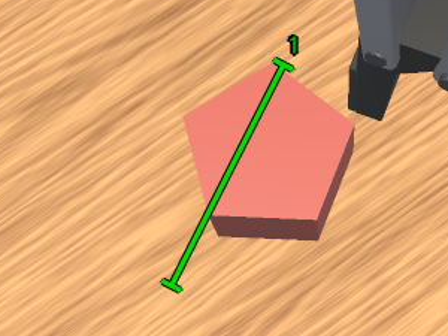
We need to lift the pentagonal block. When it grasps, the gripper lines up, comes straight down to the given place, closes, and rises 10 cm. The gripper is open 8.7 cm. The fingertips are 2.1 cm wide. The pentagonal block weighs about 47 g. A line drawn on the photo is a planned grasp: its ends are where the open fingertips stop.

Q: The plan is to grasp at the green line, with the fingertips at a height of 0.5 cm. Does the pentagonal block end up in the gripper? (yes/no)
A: yes
